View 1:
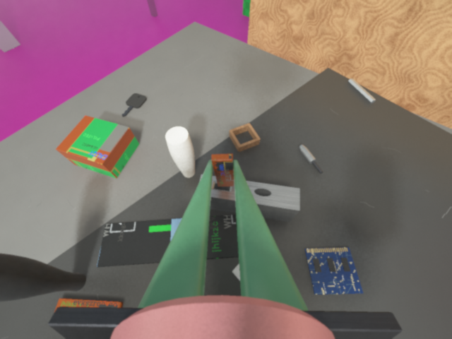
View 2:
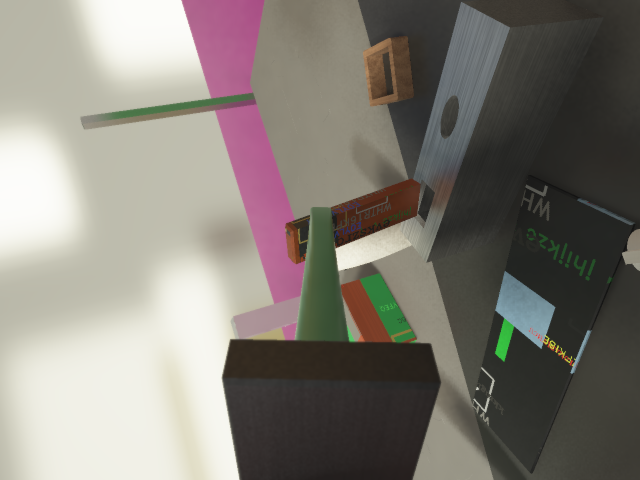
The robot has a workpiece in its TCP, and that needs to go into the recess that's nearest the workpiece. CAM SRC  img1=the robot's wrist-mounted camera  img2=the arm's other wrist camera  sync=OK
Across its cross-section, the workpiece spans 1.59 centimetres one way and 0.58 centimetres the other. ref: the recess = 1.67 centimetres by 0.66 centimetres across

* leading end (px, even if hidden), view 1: [225, 183]
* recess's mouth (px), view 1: [222, 186]
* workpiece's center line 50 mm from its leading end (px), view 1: [223, 163]
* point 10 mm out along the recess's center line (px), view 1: [221, 182]
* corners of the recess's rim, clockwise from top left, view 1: [214, 182], [230, 184], [229, 190], [213, 188]
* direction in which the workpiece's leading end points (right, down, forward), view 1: [0.08, 0.39, 0.92]
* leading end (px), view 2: [415, 196]
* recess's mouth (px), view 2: [422, 204]
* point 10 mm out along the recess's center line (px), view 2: [403, 209]
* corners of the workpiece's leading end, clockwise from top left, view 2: [414, 180], [420, 184], [417, 212], [411, 208]
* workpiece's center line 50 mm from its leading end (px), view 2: [315, 234]
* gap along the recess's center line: 4 mm
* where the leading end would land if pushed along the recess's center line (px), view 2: [422, 195]
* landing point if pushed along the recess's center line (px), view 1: [226, 185]

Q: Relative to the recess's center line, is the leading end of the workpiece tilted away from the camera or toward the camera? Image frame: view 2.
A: away

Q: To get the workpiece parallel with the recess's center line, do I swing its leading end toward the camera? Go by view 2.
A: yes

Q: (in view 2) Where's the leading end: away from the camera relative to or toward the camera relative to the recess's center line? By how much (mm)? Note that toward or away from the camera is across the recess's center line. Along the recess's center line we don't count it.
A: toward, 2 mm

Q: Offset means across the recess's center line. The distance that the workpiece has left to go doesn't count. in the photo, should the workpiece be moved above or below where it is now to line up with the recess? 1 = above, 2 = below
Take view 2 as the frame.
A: 2

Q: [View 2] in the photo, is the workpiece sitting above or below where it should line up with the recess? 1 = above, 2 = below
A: 1

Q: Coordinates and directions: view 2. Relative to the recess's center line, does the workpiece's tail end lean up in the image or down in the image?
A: down

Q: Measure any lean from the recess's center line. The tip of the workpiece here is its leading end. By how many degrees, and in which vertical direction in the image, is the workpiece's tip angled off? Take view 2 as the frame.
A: 6° up

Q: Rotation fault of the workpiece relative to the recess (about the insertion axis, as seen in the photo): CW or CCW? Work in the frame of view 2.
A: CCW
